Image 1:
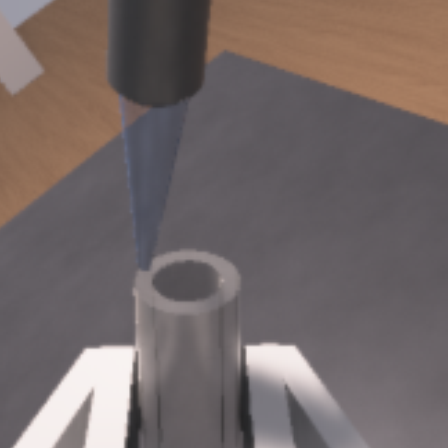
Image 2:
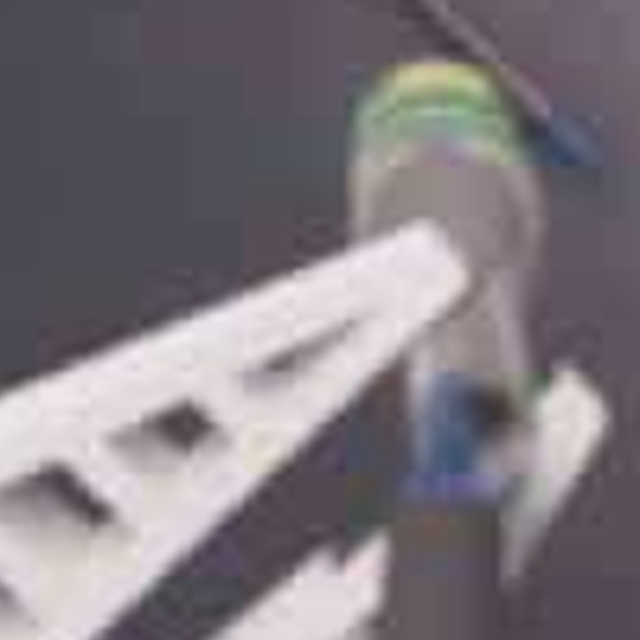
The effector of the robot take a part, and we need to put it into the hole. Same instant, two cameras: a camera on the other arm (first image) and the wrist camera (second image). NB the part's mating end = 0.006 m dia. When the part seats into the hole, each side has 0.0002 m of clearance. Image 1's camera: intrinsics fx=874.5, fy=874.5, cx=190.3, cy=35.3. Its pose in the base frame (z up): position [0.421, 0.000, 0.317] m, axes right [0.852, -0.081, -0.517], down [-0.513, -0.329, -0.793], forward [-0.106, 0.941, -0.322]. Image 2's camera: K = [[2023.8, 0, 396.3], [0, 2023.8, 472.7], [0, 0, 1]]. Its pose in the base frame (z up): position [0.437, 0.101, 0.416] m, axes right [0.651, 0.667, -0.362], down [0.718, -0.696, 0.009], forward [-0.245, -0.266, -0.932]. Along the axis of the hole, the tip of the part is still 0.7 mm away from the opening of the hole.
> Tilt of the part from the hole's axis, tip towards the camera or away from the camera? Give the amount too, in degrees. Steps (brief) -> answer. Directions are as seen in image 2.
Tip at (452, 380)
20 mm back along its center line: (443, 532)
If it were straight, that would be at (464, 482)
The difference has a component of 49.3 px away from the camera
At about 14.29 px/mm, that's 49.3 / 14.29 = 3.4 mm
Its rear end leans asin(3.4 / 20) = 10° that way, so its tip points towards the camera
Answer: 10 degrees towards
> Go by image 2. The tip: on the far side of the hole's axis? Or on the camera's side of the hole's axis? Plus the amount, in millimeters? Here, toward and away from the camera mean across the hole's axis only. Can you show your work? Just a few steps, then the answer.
Image 2: tip at (452, 380), hole at (475, 424)
Image 1: tip at (144, 266), hole at (187, 280)
Let g be the gap along the axis, d the offset away from image 2's camera, and s the offset to the right in image 2
s ≈ -1.3 mm
In image 2 it looks -3.4 mm out along the axis: 0.35 g + 0.94 d + 0.01 s = -3.4
In image 1 it looks 1.3 mm out along the axis: 0.82 g - 0.34 d + 0.46 s = 1.3
Solving: g = 0.7 mm, d = -3.9 mm
Answer: 3.9 mm to the camera's side
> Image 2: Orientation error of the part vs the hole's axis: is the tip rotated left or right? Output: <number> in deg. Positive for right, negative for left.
+5
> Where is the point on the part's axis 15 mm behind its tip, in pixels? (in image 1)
(152, 133)
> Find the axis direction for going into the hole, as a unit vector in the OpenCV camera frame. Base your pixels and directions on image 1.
[0.02, 0.94, 0.33]
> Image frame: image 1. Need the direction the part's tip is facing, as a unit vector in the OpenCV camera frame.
[-0.07, 0.87, 0.49]
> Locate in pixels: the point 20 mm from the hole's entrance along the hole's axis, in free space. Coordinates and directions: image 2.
(490, 530)
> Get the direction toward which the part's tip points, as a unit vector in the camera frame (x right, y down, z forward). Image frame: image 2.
[0.05, -0.53, 0.85]
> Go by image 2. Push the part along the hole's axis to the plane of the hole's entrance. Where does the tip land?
(452, 377)
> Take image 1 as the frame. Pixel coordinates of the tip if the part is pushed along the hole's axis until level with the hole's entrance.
(144, 273)
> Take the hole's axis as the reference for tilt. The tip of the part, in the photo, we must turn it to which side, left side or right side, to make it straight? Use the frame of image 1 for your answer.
right
